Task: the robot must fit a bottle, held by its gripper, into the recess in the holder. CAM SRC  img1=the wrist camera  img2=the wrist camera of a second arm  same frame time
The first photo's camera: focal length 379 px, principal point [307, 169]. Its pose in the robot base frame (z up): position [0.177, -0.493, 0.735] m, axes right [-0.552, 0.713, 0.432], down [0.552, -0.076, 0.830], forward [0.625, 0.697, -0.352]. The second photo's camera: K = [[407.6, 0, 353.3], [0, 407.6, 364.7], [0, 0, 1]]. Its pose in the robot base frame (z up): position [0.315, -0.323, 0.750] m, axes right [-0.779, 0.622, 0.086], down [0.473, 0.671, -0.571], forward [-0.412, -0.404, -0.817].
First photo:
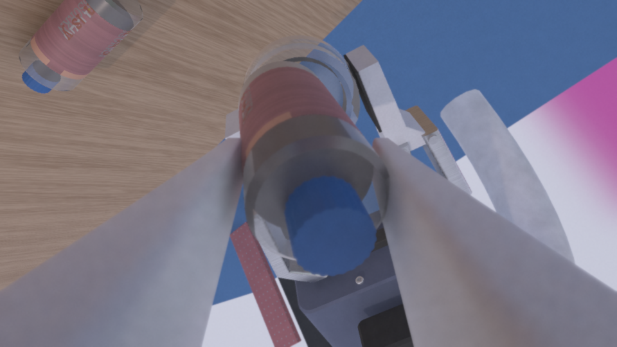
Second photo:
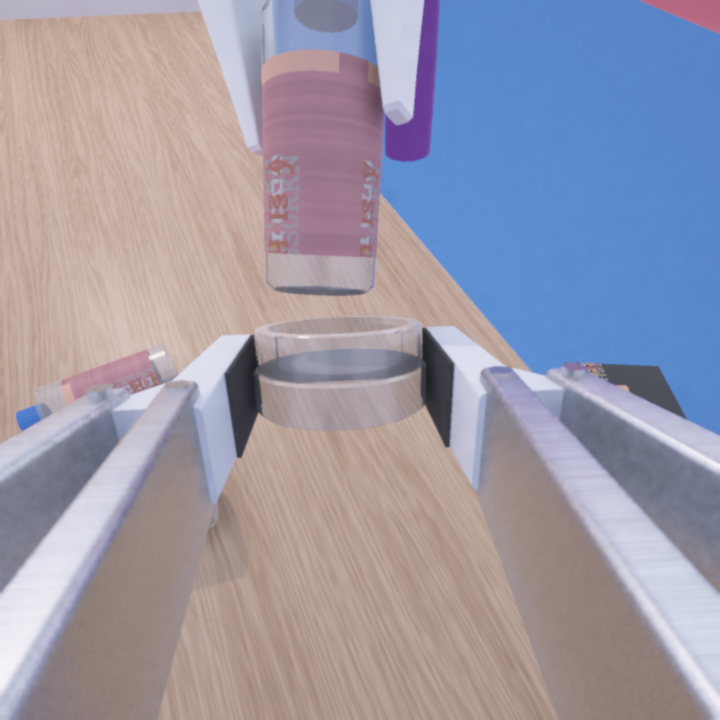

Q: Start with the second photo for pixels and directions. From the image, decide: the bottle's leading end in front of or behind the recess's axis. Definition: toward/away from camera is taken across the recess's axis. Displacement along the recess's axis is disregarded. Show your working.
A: The second photo: leading end at [320, 290], recess at [338, 324]
The first photo: leading end at [282, 104], recess at [302, 108]
Let g be the gap along the axis, d the offset away from the second photo's camera, and s the offset to the right in the second photo
s ≈ -4.9 mm
In the second photo it looks 10.8 mm out along the axis: 0.99 g + 0.11 d = 10.8
In the first photo it looks -3.2 mm out along the axis: 0.32 g - 0.91 d - 0.26 s = -3.2
Solving: g = 10.0 mm, d = 8.4 mm
Final answer: behind
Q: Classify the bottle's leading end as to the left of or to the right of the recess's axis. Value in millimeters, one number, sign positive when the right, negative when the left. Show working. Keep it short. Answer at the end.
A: Leading end at [320, 290], recess at [338, 324]
Gap along the axis ≈ 9.9 mm
Pushed straight in, it lands at [322, 322]
Its miss has a component of 16.1 px to the left
Scale that way ≈ 3.25 px/mm
Offset = 16.1 / 3.25 = 5.0 mm
Final answer: -5.0
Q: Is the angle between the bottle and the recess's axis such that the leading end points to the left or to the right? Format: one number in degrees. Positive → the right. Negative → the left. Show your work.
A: Leading end at [320, 290]
50 mm back along its center line: [324, 109]
If it were straight, that would be at [310, 113]
The difference has a component of 14.0 px to the right
At about 3.54 px/mm, that's 14.0 / 3.54 = 4.0 mm
Its back end leans asin(4.0 / 50) = 5° that way, so its leading end points to the left
Final answer: -5
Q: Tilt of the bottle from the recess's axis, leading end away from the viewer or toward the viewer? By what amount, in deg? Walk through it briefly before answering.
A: If it were straight, the bottle would be seen about 88° from end-on
It's seen about 85° from end-on
Its back end leans 88 - 85 = 3° toward the viewer, so its leading end points away from the viewer
Final answer: away, 3 degrees
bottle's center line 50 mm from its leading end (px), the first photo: [305, 163]
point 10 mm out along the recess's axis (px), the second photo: [336, 290]
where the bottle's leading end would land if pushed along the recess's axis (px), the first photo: [282, 96]
